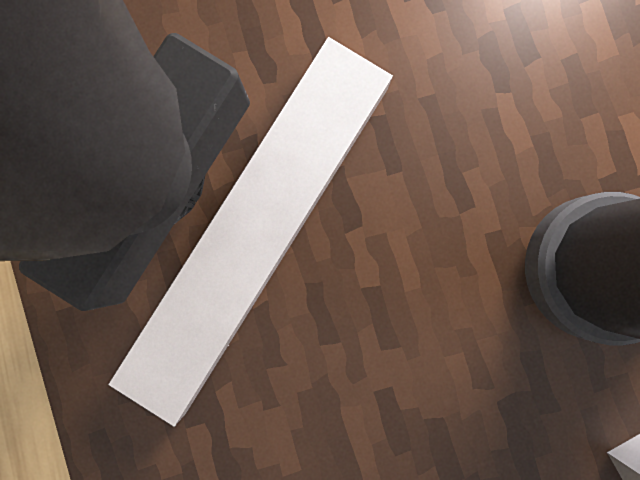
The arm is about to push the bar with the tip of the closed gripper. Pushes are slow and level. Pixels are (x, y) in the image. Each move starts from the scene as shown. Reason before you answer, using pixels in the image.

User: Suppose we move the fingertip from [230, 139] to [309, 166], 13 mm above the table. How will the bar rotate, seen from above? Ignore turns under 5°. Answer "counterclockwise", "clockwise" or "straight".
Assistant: Center of mass: [255, 229]
Looking along the push, its line passes 46 mm left of the center of mass.
Pushing on the left turns it clockwise.
Answer: clockwise

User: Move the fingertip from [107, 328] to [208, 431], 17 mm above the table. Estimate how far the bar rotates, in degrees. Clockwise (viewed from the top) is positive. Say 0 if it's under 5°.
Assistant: Center of mass: [255, 229]
Looking along the push, its line passes 101 mm right of the center of mass.
Pushing on the right turns it counterclockwise.
Answer: -23

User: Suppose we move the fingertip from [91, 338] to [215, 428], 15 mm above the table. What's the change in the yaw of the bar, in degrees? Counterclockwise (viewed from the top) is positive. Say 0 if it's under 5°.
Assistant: Center of mass: [255, 229]
Looking along the push, its line passes 108 mm right of the center of mass.
Pushing on the right turns it counterclockwise.
Answer: 24

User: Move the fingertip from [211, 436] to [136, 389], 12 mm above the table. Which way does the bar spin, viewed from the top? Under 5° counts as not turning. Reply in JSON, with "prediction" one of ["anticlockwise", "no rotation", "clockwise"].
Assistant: Center of mass: [255, 229]
Looking along the push, its line passes 117 mm left of the center of mass.
Pushing on the left turns it clockwise.
Answer: {"prediction": "clockwise"}

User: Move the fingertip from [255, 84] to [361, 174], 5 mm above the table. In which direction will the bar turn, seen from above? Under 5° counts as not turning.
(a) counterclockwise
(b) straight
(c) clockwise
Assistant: Center of mass: [255, 229]
Looking along the push, its line passes 68 mm left of the center of mass.
Pushing on the left turns it clockwise.
Answer: c
